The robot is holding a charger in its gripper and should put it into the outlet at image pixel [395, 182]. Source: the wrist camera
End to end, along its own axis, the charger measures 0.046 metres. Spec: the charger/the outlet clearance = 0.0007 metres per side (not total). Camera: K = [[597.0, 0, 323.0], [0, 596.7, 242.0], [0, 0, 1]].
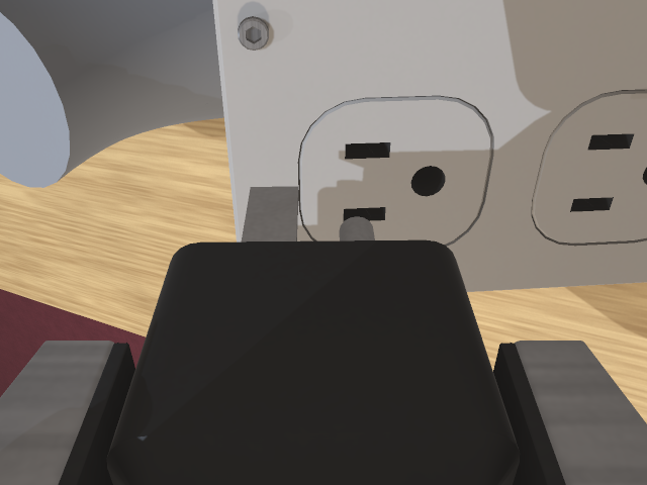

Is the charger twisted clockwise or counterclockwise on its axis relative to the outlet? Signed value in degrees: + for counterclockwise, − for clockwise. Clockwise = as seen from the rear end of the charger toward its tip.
0
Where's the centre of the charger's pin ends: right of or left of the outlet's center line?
left
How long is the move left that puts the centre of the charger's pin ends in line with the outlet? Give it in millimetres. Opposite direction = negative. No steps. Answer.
-13.9
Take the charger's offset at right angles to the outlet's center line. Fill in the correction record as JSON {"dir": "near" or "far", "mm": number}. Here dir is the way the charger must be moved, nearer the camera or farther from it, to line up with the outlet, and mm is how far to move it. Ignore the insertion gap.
{"dir": "far", "mm": 8.9}
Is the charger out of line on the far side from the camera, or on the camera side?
On the camera side, 8.9 mm.
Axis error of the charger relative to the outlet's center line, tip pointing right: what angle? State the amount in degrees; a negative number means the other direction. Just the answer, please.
4
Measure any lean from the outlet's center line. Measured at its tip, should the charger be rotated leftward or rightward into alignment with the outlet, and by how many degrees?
Leftward, 4°
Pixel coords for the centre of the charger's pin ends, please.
(313, 229)
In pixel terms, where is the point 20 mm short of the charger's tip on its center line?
(314, 329)
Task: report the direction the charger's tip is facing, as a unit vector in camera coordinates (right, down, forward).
[-0.02, -0.57, 0.82]
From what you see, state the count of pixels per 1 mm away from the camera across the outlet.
4.9
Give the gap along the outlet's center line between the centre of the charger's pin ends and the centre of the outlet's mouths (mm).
21.0
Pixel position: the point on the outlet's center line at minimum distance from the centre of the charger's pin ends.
(421, 253)
